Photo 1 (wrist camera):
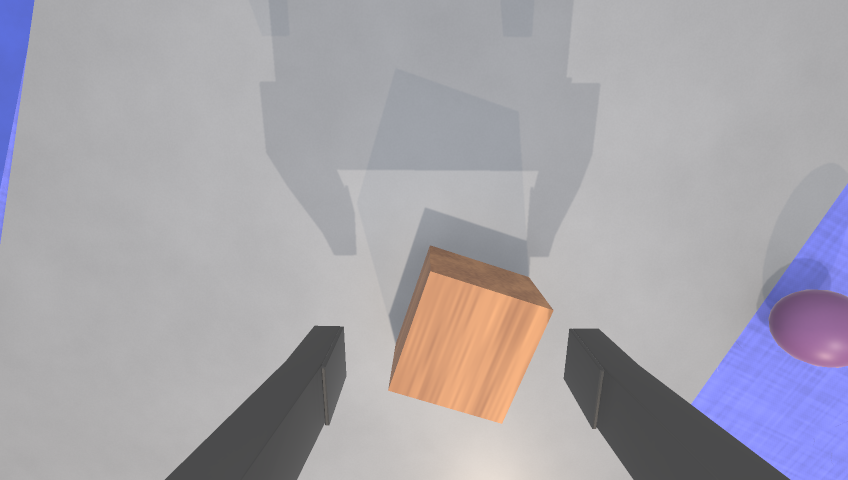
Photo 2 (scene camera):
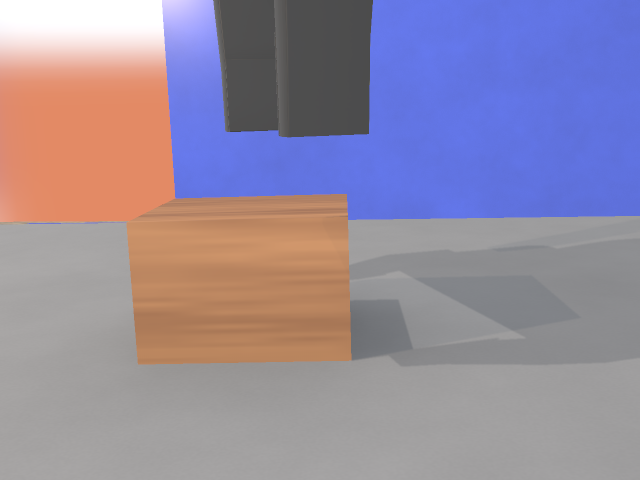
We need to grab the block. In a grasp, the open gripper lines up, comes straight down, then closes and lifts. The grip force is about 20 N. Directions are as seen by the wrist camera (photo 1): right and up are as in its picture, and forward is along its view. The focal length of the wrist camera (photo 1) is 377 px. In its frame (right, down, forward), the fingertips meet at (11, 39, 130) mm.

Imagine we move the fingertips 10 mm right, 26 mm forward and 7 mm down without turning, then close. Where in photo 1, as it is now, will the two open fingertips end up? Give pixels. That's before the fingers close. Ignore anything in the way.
(382, 349) and (565, 351)

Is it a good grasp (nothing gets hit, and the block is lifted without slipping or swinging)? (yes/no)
yes
